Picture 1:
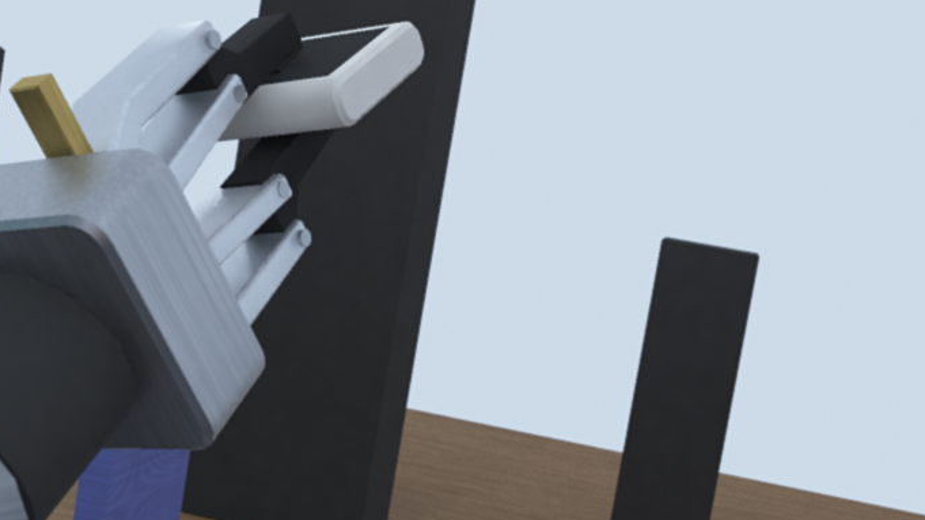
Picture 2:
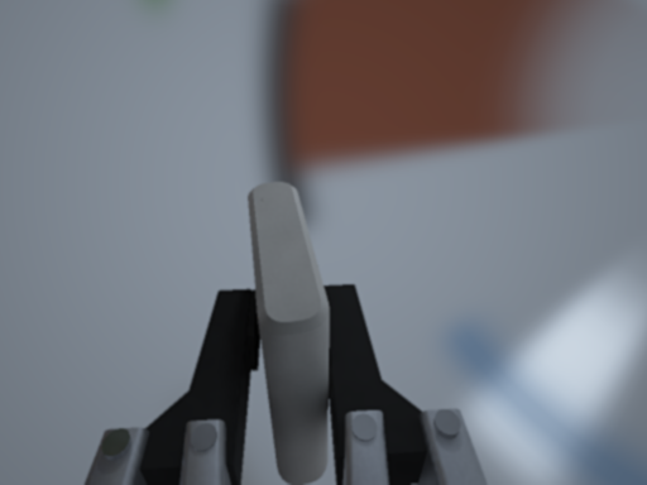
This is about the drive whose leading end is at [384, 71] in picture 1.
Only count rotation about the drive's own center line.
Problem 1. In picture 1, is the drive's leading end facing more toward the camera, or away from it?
toward
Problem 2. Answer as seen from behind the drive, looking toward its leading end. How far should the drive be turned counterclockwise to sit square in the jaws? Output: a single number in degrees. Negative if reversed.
-8
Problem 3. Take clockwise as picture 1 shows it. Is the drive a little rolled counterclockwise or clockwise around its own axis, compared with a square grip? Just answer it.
clockwise
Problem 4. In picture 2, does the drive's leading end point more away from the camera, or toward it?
away
